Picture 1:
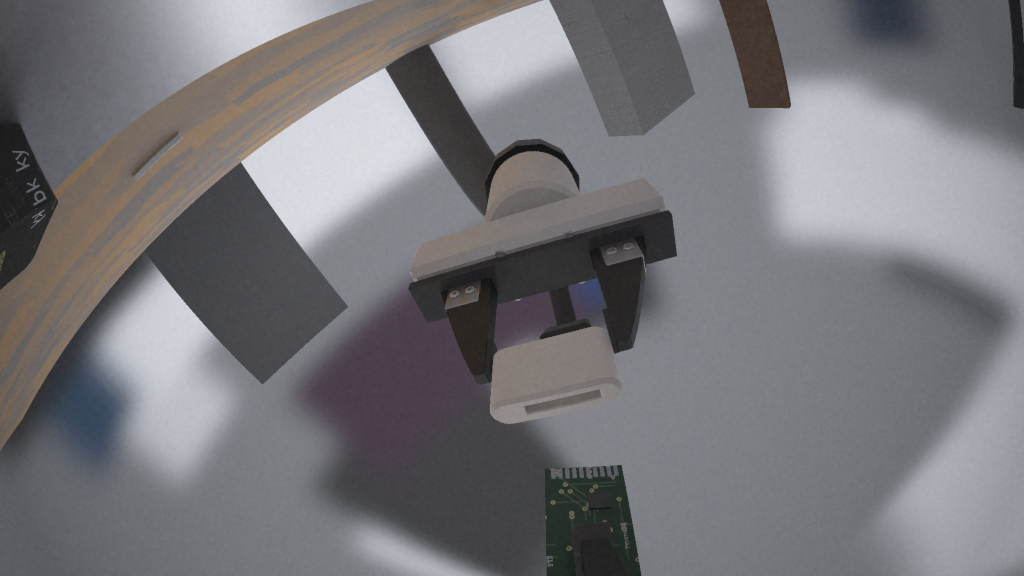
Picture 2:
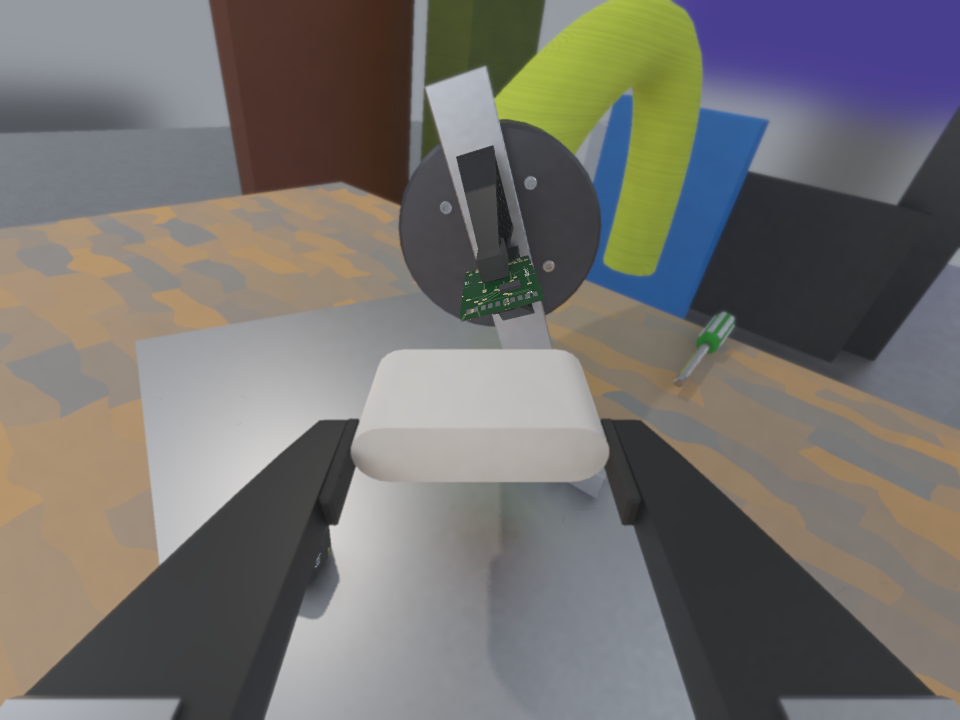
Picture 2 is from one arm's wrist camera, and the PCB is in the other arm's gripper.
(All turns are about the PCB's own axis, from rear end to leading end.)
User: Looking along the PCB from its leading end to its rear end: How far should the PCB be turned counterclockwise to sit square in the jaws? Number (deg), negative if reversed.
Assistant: 0
